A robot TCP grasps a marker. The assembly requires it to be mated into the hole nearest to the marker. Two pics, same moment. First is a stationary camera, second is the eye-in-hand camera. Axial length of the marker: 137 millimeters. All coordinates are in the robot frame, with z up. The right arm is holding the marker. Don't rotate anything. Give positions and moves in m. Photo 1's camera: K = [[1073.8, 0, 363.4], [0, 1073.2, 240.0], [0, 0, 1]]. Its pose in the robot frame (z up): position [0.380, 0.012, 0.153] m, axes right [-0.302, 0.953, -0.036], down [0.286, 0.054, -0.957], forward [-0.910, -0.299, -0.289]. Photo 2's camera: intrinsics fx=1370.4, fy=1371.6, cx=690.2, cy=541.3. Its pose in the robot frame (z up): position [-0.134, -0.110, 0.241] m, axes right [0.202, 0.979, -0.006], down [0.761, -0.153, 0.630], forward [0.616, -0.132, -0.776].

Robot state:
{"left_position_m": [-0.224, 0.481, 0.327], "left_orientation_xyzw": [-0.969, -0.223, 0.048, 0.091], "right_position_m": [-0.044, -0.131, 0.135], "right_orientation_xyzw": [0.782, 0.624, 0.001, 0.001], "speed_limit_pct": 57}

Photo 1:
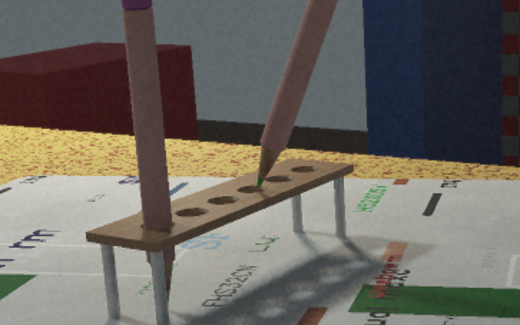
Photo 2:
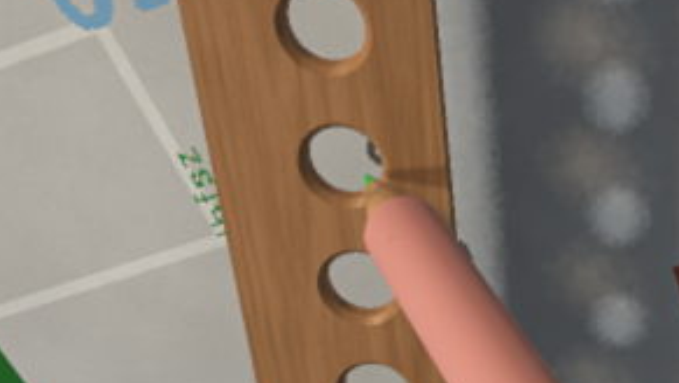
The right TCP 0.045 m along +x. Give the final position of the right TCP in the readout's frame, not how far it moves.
[0.001, -0.131, 0.135]
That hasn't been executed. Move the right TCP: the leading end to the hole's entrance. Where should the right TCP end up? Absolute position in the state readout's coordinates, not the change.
[-0.046, -0.135, 0.133]
